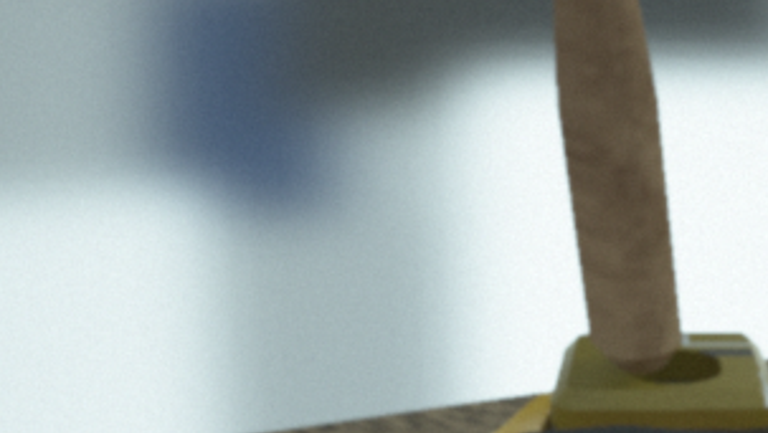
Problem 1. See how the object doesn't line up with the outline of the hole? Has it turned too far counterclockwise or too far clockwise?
counterclockwise

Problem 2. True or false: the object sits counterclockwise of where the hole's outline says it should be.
True.

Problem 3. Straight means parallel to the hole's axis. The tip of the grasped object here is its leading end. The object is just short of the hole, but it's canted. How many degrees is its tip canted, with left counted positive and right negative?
-5.6°

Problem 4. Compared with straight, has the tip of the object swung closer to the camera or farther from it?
farther

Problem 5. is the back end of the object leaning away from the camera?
no

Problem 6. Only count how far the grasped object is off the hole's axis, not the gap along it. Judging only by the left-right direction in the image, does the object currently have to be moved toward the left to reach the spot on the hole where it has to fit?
No

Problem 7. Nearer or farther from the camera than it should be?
nearer
